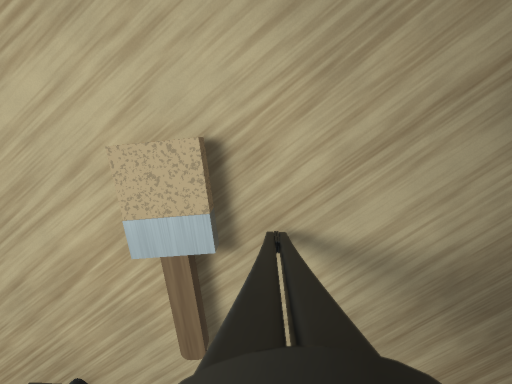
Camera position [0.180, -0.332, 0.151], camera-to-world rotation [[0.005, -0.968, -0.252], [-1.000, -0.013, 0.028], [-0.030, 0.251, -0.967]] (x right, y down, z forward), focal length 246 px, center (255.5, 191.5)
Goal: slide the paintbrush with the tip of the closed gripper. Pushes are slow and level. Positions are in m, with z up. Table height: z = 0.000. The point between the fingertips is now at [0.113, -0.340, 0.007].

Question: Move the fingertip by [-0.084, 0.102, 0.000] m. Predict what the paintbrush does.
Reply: It slides, and turns clockwise by about 30° (seen from above).

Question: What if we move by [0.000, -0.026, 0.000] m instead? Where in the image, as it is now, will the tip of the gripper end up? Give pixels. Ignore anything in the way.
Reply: [317, 236]

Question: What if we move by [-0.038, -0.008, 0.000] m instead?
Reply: [286, 288]

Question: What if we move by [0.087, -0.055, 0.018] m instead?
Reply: [399, 83]

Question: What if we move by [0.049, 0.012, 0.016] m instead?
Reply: [257, 163]
